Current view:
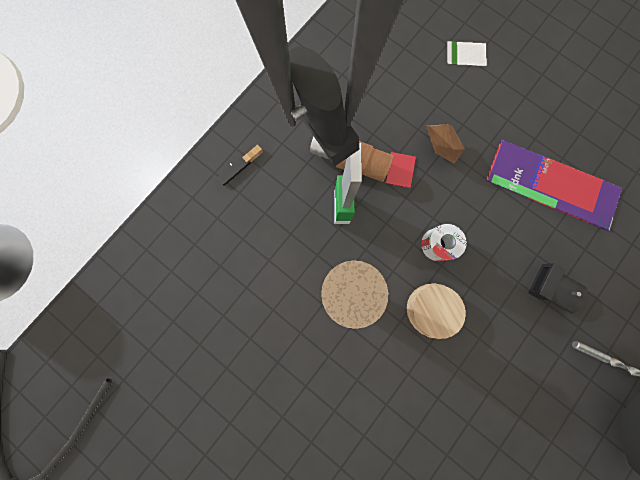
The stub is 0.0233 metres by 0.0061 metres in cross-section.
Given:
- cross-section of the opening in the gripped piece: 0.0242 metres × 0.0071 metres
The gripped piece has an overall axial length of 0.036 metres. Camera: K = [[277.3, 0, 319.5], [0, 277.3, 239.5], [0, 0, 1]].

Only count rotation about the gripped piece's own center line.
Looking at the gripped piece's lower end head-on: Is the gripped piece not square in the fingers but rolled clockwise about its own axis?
Yes
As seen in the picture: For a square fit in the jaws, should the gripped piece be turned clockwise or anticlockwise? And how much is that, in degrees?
Clockwise, 32°
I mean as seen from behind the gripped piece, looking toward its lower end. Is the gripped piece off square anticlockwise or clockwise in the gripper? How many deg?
Anticlockwise, 32°
